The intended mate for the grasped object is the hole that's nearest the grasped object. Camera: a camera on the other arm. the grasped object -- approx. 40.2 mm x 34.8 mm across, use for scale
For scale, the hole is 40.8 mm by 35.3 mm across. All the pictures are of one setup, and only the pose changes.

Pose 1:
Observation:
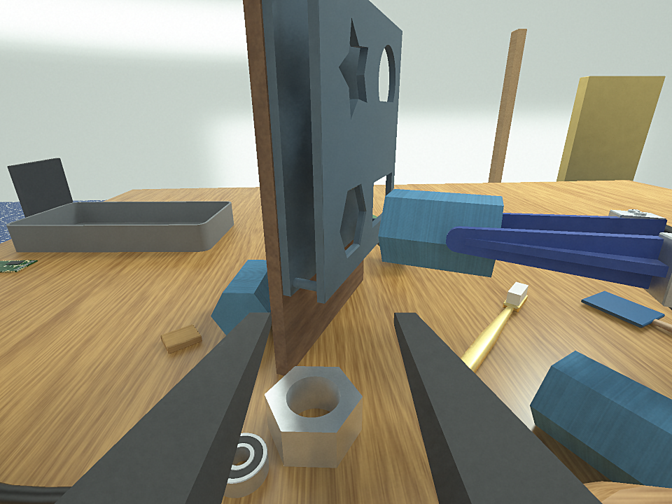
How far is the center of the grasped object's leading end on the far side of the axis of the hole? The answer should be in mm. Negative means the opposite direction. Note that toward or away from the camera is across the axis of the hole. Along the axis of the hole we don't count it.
-0.1
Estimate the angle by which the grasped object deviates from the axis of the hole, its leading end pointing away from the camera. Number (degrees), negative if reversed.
-1
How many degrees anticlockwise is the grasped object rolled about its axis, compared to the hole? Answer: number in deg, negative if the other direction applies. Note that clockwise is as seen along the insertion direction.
0
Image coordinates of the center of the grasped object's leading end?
[388, 224]
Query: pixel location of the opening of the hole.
[354, 220]

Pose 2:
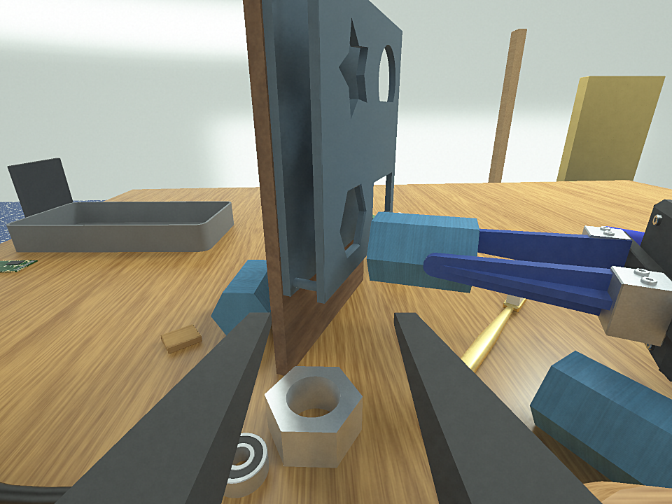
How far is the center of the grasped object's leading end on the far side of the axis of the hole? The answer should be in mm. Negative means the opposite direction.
9.0
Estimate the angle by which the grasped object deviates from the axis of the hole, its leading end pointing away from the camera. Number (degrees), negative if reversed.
-5
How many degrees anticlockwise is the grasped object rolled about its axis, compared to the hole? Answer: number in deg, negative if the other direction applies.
0
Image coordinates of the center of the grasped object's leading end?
[374, 245]
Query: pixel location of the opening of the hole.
[354, 220]

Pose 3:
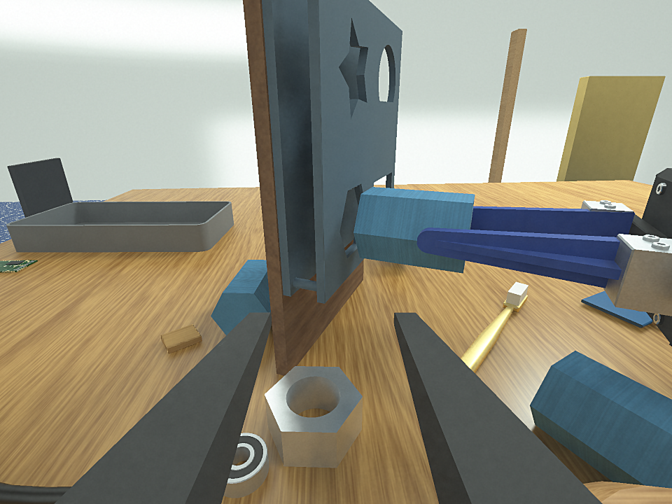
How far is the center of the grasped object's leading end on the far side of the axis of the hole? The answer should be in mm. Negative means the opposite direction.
0.0
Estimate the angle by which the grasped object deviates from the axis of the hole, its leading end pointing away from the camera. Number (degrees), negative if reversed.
0
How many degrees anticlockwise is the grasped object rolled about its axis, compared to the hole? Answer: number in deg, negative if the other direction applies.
0
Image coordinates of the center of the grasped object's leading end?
[366, 221]
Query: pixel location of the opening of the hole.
[354, 220]

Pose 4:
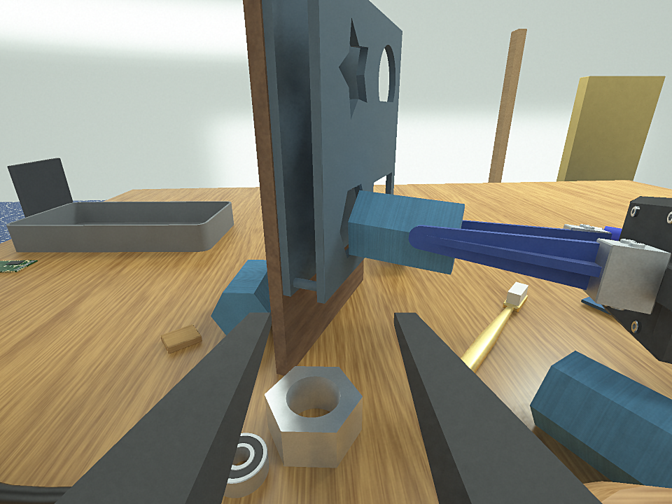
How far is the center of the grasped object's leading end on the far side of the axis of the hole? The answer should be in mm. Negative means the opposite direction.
3.6
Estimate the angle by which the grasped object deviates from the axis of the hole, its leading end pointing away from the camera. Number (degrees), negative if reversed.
-1
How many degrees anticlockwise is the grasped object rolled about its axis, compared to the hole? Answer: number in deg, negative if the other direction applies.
-18
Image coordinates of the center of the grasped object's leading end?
[359, 223]
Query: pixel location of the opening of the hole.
[354, 220]

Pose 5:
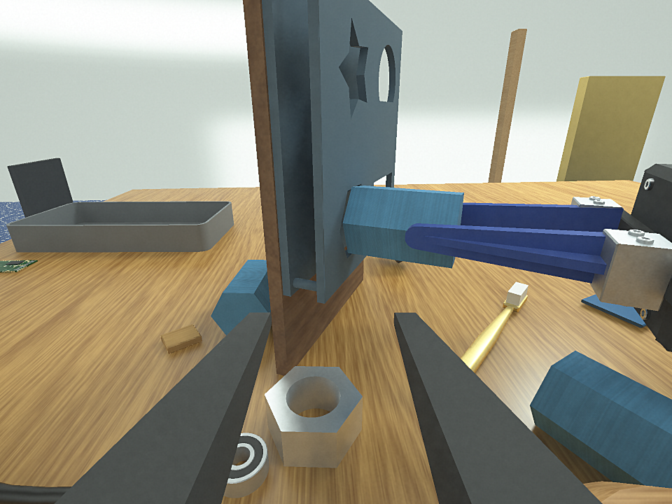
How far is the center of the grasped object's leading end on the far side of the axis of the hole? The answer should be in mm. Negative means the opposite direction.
-2.3
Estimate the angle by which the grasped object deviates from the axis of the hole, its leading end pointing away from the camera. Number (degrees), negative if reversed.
0
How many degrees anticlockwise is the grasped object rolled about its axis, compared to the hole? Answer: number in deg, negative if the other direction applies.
-8
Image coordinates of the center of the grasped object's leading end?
[356, 218]
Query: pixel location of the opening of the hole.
[354, 220]
